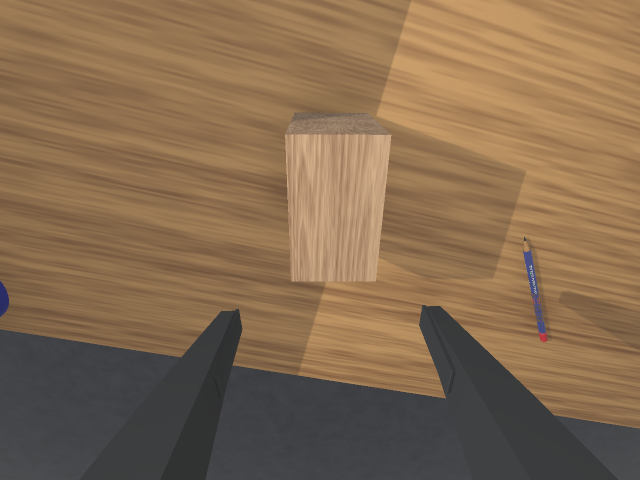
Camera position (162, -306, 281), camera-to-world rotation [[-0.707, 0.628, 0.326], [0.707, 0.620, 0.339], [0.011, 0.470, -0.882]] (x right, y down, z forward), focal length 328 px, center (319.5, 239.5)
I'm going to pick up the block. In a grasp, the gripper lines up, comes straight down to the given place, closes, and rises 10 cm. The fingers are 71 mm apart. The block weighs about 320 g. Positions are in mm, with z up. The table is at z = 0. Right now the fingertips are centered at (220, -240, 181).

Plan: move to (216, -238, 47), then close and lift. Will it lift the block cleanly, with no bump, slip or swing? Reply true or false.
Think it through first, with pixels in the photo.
Open fingertips: (282, 196) and (377, 194)
Their height above the table: 47 mm
Way in: clear.
The fingers overlap it by 46 mm from their tips.
Width at the pads: 58 mm
Once gripped, the pads press on it head-on.
Weight: about 320 g
Center of mass: (332, 190), 4 mm horizontally from the middle of where it's gripped
The pads can hold that.
Answer: true

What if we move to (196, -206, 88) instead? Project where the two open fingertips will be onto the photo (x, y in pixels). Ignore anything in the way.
(333, 230) and (441, 228)

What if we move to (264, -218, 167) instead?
(225, 372) and (368, 369)

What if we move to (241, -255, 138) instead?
(208, 269) and (345, 265)

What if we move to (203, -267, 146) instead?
(233, 211) and (393, 207)
